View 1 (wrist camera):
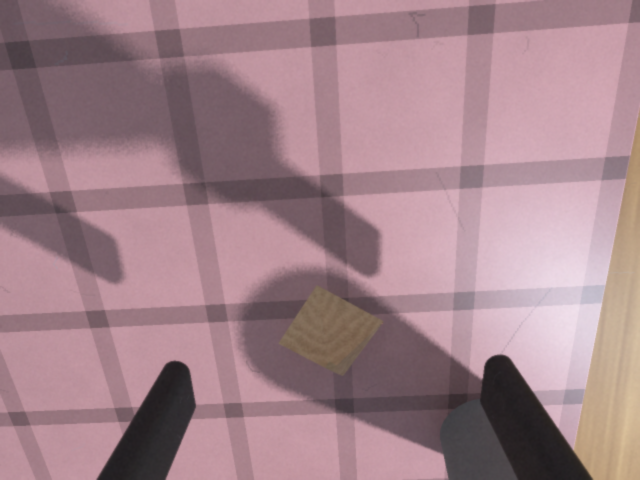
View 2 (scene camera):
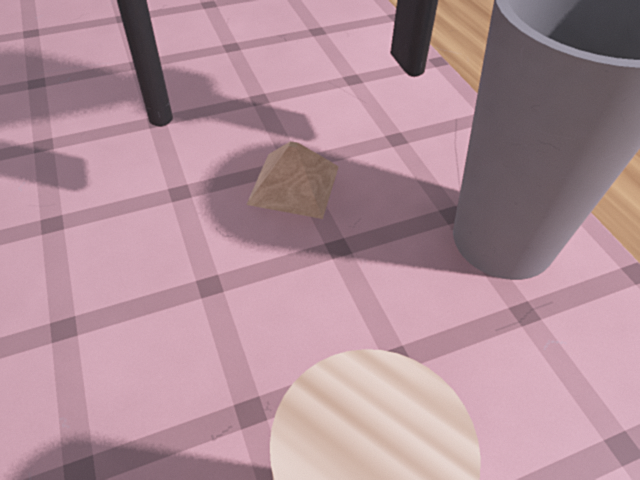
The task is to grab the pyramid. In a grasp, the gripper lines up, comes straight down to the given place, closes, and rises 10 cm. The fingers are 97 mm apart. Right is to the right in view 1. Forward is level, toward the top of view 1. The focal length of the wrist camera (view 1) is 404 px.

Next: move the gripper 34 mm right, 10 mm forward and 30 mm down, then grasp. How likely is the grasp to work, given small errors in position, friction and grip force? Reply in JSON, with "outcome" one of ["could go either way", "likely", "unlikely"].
{"outcome": "unlikely"}

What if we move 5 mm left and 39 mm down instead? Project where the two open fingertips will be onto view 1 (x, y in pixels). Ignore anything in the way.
(210, 323) and (436, 318)
